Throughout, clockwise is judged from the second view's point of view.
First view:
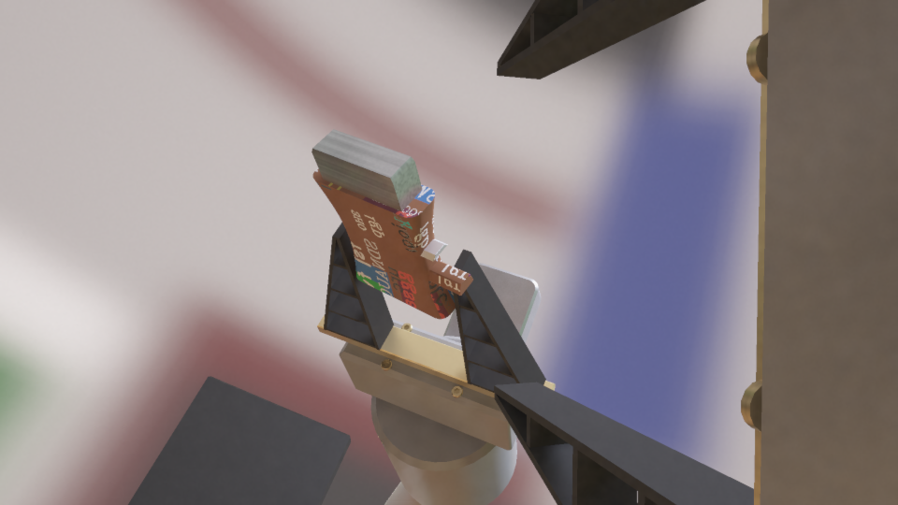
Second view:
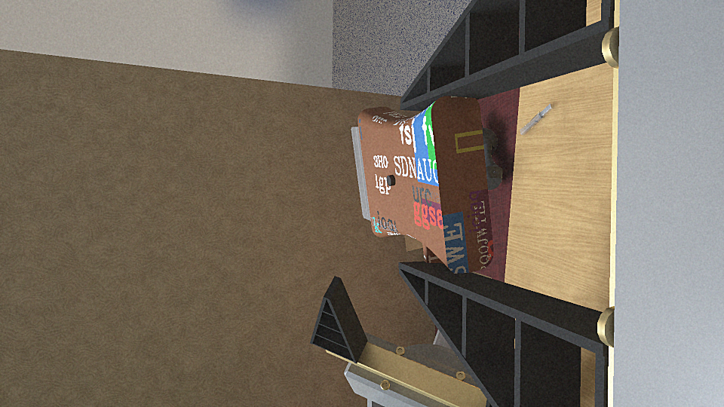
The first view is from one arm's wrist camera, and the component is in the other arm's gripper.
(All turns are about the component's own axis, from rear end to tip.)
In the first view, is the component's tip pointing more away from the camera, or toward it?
Toward

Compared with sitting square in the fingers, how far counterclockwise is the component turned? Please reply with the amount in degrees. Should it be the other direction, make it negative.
+10
